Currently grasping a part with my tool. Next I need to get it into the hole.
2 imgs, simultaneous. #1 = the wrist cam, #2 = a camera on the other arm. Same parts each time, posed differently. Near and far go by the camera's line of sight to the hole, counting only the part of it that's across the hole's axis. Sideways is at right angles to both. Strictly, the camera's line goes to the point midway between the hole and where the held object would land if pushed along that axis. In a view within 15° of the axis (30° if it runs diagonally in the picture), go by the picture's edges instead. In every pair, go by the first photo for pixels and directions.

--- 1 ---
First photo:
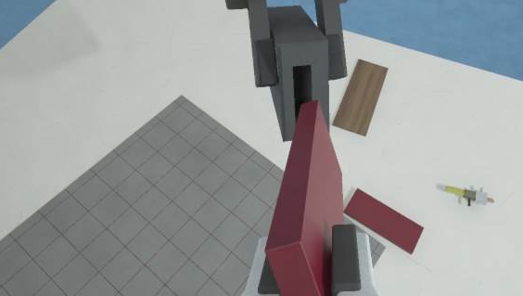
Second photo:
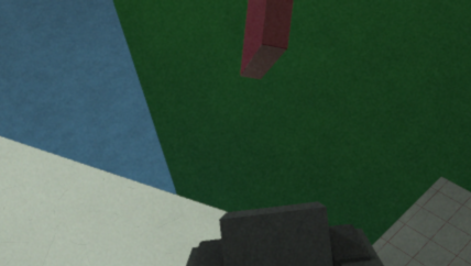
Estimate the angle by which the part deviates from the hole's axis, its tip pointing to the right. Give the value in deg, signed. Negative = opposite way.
10
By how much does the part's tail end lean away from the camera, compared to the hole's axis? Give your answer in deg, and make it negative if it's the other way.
-12
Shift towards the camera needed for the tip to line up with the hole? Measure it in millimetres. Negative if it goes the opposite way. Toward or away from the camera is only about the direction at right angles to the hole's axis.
-2.2
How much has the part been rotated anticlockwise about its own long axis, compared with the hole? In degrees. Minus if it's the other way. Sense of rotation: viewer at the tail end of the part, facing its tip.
15
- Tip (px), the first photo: (322, 139)

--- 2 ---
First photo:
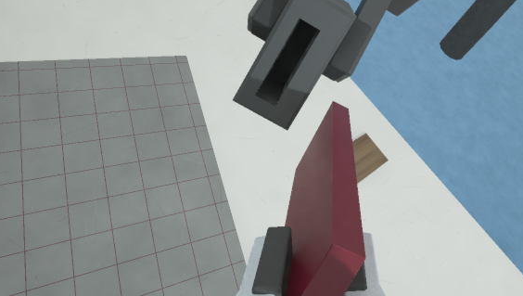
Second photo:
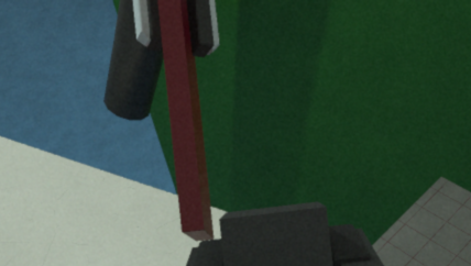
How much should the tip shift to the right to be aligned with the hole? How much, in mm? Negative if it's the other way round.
-19.3
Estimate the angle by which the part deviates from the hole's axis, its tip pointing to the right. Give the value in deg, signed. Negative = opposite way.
0
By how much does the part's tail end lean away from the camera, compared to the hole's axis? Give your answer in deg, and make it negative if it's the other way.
0
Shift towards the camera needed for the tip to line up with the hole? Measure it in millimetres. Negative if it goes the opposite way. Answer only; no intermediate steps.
26.7
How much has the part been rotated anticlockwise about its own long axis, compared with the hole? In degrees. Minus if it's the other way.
3
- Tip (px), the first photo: (321, 139)

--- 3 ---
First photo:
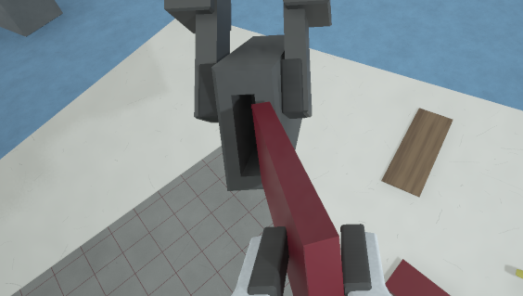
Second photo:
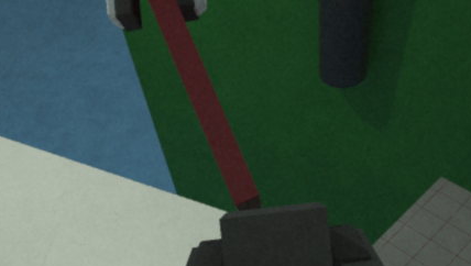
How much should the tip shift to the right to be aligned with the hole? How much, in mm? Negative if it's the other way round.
-7.3
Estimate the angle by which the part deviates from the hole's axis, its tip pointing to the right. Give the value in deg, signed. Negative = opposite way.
-15
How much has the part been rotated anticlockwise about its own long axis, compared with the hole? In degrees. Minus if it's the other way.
1
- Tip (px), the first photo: (265, 142)

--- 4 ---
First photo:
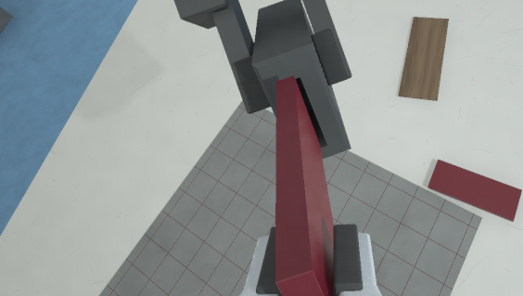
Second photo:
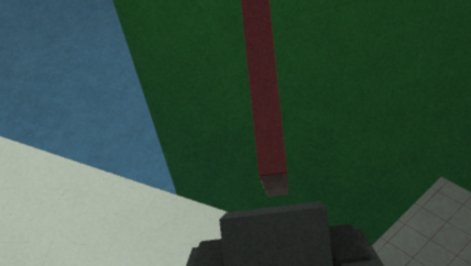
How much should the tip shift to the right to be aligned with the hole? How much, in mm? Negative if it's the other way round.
1.9
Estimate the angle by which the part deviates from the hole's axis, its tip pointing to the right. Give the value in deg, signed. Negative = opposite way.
1
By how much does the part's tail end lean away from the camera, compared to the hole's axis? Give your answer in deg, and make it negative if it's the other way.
-1
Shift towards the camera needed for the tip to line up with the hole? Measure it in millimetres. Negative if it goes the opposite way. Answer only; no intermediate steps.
-6.1
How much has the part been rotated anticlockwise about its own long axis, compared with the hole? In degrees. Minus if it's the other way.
-2
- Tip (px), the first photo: (299, 114)

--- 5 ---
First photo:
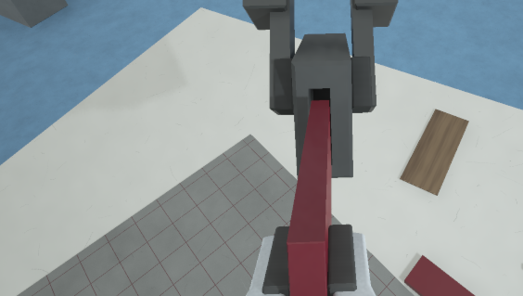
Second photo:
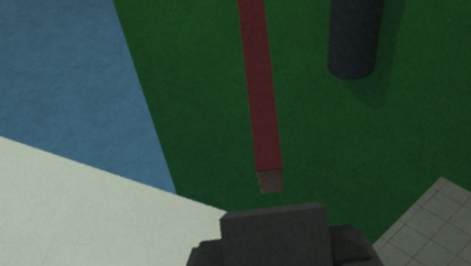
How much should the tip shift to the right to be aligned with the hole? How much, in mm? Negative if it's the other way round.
-0.9
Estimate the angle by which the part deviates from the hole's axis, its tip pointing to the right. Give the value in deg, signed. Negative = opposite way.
0
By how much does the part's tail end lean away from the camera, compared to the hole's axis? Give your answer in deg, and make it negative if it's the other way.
0
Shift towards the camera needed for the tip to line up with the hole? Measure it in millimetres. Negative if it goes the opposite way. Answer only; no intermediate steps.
0.5
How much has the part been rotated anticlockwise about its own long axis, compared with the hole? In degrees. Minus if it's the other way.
0
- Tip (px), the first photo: (321, 139)

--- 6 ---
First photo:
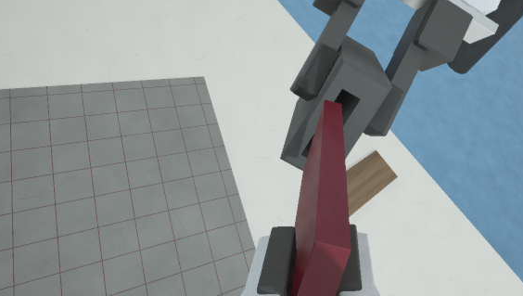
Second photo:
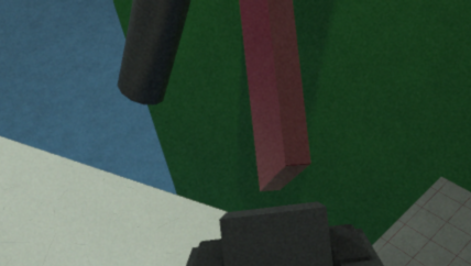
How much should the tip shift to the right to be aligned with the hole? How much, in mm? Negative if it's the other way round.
3.2
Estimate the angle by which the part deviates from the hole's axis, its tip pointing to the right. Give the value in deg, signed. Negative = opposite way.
0
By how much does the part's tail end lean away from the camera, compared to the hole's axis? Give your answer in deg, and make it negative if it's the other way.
0
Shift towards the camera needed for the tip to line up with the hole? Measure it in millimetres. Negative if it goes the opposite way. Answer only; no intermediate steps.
0.5
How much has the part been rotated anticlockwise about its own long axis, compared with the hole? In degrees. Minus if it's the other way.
15
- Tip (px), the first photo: (321, 139)
